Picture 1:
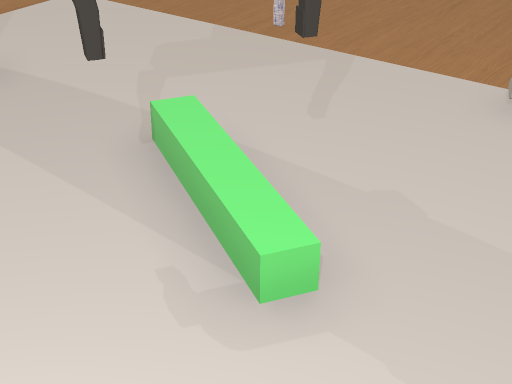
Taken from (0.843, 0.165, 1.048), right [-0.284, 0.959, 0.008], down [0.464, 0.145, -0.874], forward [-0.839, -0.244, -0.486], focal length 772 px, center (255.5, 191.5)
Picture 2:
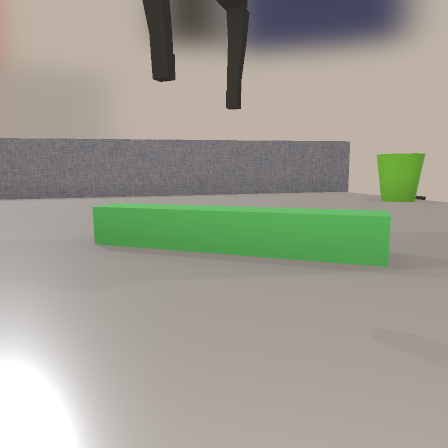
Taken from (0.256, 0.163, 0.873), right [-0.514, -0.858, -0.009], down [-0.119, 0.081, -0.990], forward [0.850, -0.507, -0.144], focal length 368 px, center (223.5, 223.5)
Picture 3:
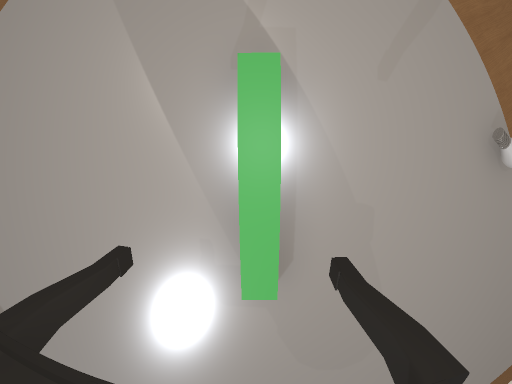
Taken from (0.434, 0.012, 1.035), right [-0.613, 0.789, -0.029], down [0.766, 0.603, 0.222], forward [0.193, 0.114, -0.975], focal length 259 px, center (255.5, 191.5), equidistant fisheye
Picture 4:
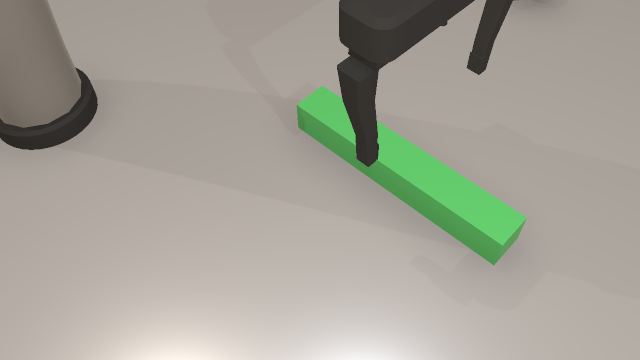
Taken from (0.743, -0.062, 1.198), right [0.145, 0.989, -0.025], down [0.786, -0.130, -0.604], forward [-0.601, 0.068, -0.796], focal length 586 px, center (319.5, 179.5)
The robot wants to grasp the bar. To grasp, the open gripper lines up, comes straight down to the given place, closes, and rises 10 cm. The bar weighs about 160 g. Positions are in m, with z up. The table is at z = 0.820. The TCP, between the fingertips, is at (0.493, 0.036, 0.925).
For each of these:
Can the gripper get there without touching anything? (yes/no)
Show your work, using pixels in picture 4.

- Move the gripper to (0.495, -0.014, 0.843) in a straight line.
Path of the gripper's tip: (424, 110) to (347, 197)
Height above the table: 0.105 m to 0.023 m
After 0.090 m, a finger hits the bar at (392, 151).
Answer: no
